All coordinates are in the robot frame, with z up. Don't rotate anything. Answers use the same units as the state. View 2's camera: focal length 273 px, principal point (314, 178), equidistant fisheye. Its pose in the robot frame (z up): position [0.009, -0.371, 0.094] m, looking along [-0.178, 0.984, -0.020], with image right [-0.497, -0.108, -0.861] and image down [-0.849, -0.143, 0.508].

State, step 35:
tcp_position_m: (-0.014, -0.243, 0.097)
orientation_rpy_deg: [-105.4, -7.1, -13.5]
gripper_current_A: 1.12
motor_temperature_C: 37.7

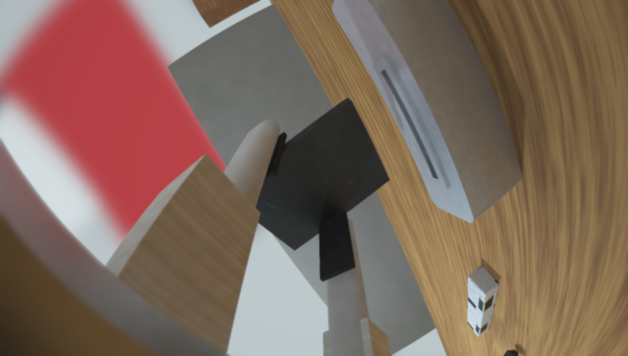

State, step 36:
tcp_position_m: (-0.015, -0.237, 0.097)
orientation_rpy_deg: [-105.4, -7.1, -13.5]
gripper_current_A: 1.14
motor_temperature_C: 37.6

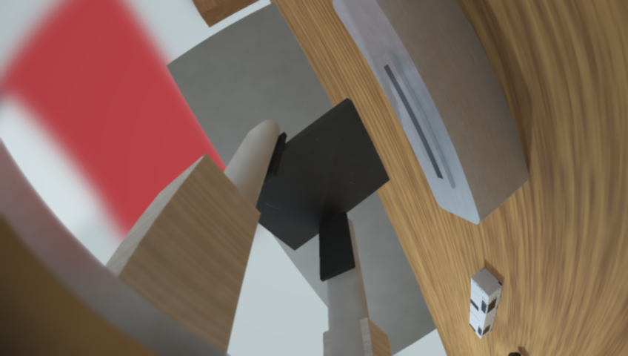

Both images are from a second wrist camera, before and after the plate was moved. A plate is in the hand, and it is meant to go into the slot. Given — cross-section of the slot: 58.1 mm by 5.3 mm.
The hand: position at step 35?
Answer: (-0.014, -0.243, 0.097)
